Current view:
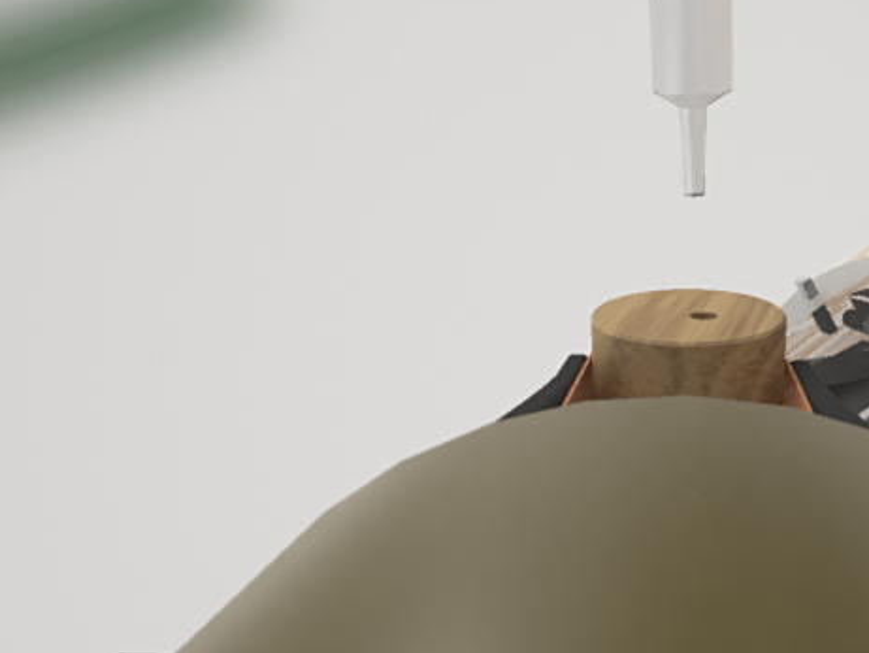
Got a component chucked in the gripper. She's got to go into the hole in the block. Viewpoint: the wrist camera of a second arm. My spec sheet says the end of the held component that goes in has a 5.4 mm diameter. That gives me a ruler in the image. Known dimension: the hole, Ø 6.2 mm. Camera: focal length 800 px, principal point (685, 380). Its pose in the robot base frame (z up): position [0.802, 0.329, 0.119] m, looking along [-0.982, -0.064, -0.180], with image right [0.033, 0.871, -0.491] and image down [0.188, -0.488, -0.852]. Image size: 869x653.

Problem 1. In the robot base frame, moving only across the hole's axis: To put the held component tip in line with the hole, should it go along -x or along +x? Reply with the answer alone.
+x

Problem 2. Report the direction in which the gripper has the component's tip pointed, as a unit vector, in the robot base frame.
[-0.22, -0.45, -0.87]

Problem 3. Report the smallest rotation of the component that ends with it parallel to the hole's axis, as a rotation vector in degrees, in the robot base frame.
[-2, -2, 1]

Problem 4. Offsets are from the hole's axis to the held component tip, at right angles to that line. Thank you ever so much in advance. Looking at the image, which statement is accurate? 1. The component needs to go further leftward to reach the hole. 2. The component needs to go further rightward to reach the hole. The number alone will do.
2

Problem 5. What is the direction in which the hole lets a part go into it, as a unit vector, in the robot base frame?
[-0.18, -0.48, -0.86]

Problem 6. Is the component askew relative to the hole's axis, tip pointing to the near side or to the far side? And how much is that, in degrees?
far side, 3°

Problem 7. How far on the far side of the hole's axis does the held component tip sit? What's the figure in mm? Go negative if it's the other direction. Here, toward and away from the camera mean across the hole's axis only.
3.4

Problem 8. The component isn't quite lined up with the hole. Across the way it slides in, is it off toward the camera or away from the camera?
away

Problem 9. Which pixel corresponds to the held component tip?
(694, 194)

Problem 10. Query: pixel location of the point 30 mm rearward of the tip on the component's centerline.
(691, 38)

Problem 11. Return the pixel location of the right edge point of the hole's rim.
(718, 315)

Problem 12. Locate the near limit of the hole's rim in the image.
(703, 319)

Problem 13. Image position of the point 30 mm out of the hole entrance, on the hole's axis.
(705, 173)

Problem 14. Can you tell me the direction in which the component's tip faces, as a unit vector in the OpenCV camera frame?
[0.03, 0.92, 0.40]

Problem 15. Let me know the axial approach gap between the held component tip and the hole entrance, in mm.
25.2 mm

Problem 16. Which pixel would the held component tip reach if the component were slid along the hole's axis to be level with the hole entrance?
(693, 311)
